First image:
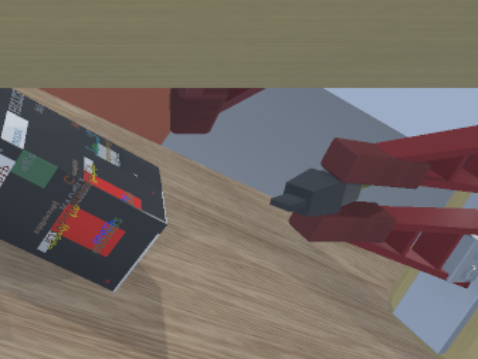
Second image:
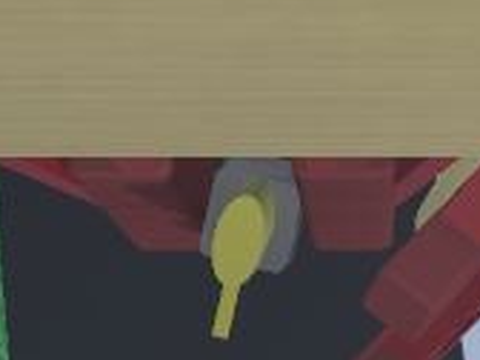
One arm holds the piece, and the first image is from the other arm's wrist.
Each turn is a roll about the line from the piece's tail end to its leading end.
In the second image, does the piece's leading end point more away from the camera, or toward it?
Away

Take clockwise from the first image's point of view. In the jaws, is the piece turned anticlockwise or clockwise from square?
Anticlockwise

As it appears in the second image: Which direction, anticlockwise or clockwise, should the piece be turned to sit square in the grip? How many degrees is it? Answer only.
14° anticlockwise
